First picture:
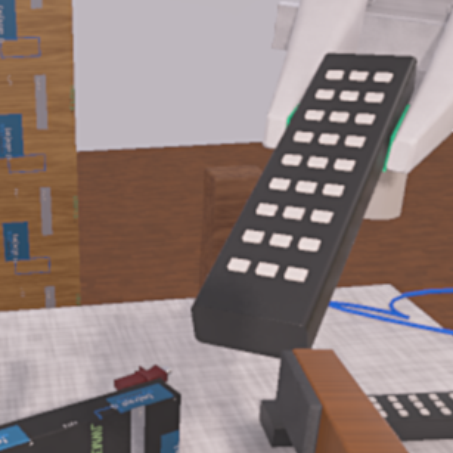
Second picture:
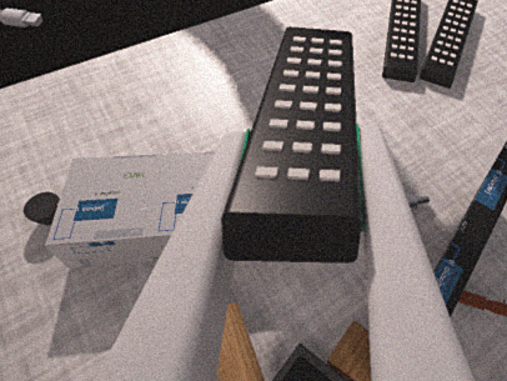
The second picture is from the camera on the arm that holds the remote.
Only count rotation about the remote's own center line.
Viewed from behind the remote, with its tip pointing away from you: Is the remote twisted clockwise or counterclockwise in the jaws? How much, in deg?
7° clockwise

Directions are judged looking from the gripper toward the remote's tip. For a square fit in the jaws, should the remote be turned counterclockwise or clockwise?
Counterclockwise
